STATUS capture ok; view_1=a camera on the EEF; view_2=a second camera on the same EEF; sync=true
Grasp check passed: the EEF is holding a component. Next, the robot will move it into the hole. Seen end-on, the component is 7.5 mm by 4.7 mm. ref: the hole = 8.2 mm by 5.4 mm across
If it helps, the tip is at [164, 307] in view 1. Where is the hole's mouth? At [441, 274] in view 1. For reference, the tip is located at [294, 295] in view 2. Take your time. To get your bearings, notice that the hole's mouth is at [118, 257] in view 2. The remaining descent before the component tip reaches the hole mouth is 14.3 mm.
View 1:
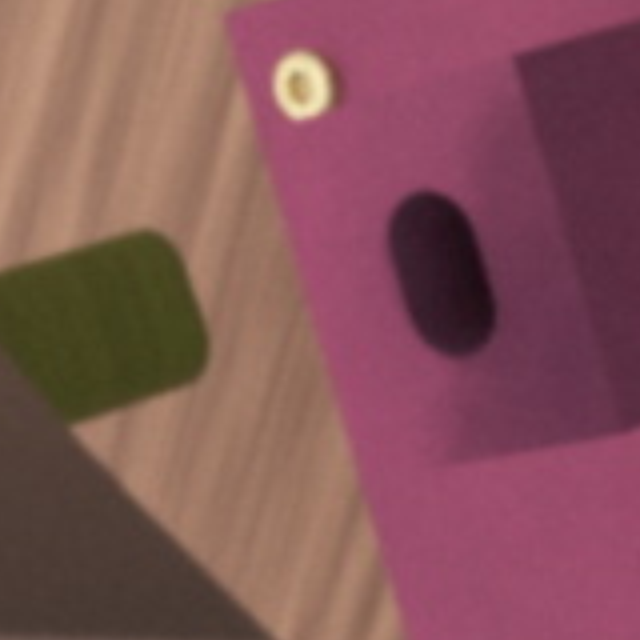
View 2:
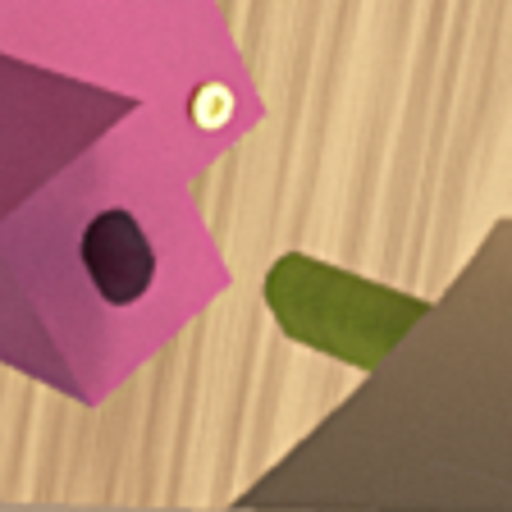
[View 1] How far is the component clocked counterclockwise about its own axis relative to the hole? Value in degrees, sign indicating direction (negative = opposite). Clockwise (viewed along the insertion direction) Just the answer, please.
+3.0
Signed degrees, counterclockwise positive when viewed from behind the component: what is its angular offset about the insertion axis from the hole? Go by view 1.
+3.0
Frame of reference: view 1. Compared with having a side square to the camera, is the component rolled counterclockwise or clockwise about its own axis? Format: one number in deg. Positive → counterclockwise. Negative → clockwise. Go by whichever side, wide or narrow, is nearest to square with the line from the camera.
+0.1
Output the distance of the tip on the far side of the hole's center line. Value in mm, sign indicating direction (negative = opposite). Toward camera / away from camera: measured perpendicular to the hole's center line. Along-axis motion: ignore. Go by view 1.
+4.0
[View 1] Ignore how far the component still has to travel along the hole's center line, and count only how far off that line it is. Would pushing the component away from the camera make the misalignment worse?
Yes
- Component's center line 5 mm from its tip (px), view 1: [89, 331]
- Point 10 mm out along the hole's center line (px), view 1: [306, 320]
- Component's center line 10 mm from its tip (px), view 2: [390, 334]
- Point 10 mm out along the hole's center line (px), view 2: [203, 293]
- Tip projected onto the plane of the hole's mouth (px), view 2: [170, 245]
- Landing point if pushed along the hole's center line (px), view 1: [361, 242]
